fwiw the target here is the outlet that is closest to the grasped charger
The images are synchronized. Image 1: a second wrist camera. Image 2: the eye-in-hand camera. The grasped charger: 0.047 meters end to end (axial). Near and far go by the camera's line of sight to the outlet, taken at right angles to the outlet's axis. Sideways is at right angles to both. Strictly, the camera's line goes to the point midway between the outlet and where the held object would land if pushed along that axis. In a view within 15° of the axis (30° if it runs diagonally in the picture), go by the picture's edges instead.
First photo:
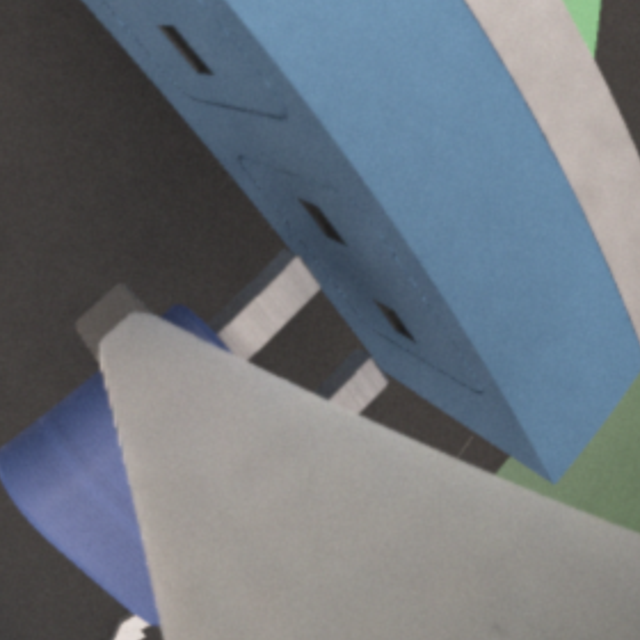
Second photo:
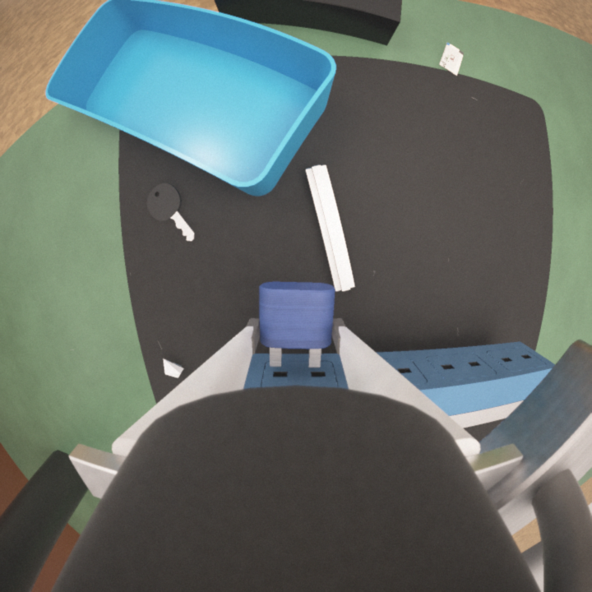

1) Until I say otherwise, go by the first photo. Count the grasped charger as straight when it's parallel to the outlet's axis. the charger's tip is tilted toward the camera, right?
no
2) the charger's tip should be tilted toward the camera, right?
yes
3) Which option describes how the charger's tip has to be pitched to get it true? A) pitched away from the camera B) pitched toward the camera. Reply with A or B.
B
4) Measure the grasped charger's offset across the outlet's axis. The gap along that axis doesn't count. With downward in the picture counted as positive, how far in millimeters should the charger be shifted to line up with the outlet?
-2.2 mm
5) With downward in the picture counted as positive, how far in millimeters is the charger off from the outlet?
+2.2 mm
